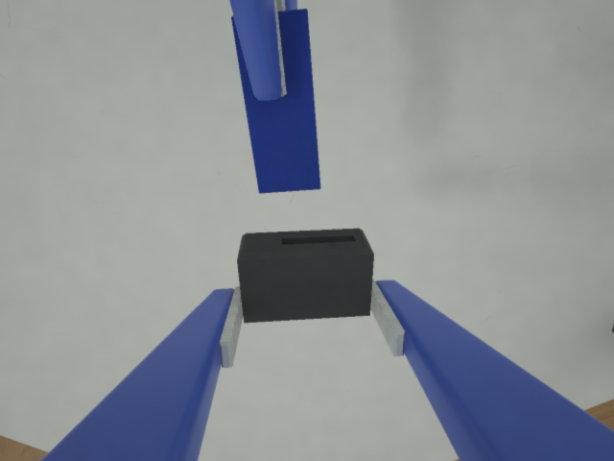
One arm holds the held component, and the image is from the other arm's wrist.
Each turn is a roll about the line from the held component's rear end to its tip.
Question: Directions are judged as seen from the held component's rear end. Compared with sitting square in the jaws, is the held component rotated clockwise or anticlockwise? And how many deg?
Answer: Anticlockwise, 12°
